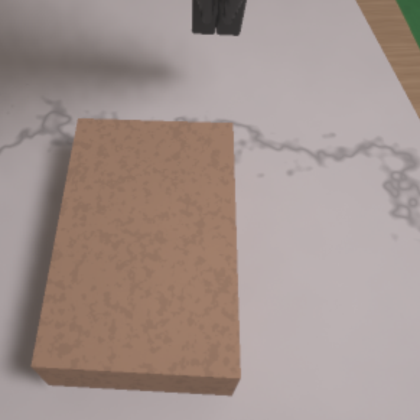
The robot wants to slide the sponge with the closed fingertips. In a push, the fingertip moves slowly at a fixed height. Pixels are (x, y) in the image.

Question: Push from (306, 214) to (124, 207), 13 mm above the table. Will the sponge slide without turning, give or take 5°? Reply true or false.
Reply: false
